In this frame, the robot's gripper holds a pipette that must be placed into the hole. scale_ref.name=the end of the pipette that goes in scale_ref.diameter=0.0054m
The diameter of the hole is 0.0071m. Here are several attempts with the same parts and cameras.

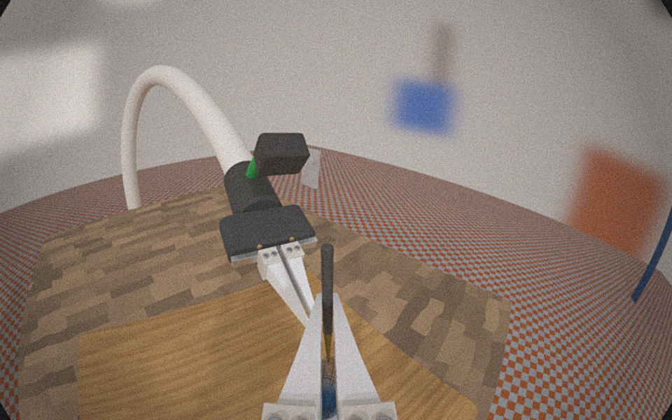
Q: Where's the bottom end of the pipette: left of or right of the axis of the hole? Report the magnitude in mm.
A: Left, 0.9 mm
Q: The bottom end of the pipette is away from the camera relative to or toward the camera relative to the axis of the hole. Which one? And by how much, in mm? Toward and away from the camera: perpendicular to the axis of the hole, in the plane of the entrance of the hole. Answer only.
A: Toward, 3.8 mm
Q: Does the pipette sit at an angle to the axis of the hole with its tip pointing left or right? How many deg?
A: Right, 5 degrees
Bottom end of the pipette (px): [328, 362]
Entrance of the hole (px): [329, 361]
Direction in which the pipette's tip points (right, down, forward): [-0.01, 0.92, 0.39]

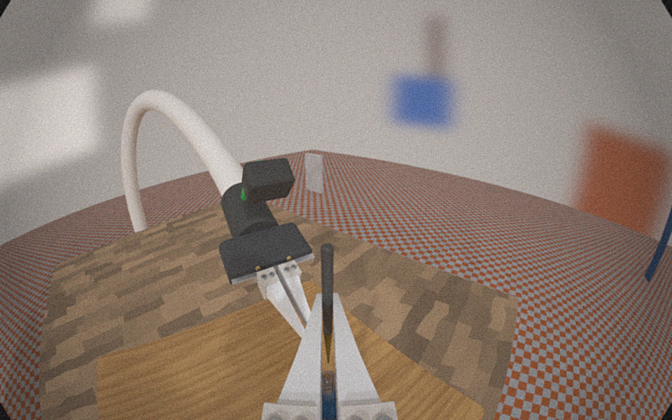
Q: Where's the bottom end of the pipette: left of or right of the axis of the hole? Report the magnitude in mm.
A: 0.0 mm
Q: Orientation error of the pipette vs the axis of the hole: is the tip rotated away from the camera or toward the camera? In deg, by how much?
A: 0 degrees
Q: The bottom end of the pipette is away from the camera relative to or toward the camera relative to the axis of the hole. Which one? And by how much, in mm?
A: 0.0 mm
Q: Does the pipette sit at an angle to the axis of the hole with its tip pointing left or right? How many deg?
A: 0 degrees
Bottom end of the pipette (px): [328, 362]
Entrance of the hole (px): [328, 375]
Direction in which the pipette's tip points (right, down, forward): [-0.01, 0.92, 0.39]
